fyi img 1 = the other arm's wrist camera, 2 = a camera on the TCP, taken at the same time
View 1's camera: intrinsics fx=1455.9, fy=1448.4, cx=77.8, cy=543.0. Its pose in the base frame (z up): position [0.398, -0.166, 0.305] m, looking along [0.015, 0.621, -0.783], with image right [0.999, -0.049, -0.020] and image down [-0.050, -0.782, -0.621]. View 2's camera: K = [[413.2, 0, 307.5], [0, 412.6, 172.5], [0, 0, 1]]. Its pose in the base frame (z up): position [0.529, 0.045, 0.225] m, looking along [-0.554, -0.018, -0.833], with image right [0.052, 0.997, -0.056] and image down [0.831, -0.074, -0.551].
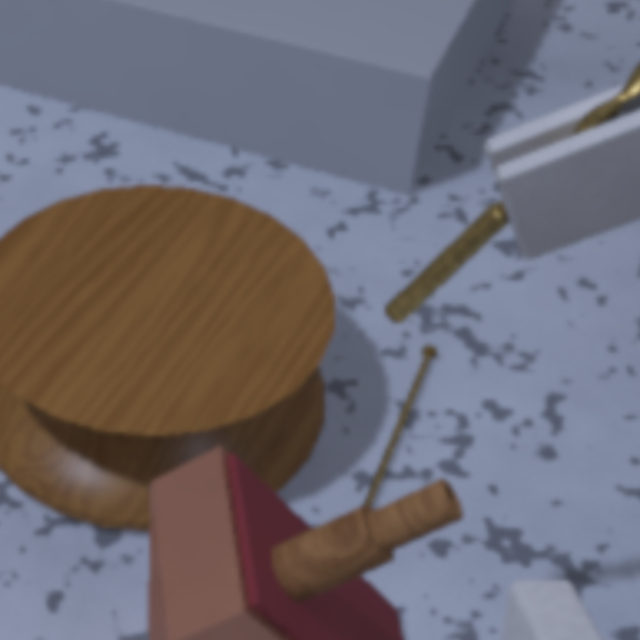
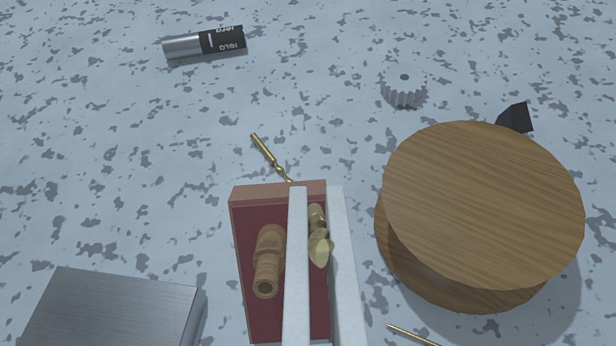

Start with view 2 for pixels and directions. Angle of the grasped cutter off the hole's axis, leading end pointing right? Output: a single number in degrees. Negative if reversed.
1.7
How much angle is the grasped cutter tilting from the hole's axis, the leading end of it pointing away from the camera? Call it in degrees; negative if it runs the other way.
19.1
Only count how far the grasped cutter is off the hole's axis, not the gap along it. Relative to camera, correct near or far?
Far
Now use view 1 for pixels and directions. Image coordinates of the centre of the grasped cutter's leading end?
[392, 316]
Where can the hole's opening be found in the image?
[453, 498]
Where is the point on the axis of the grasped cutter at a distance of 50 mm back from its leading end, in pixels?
[587, 130]
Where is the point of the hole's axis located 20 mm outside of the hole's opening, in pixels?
[544, 456]
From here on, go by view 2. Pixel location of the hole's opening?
[265, 289]
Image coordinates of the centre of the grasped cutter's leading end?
[314, 210]
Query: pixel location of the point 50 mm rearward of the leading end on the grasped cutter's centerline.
[319, 237]
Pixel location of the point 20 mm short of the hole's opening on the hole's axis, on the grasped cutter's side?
[259, 326]
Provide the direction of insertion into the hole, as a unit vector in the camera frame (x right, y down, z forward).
[-0.01, -0.35, 0.94]
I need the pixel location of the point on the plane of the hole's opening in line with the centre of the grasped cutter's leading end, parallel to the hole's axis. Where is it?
[313, 200]
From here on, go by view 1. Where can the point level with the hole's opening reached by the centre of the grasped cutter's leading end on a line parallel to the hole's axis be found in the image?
[355, 335]
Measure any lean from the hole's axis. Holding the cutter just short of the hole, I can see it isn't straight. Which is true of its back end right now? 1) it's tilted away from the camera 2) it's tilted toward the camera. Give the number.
2
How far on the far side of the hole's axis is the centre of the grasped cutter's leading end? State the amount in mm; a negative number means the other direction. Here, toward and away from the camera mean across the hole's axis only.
-11.5
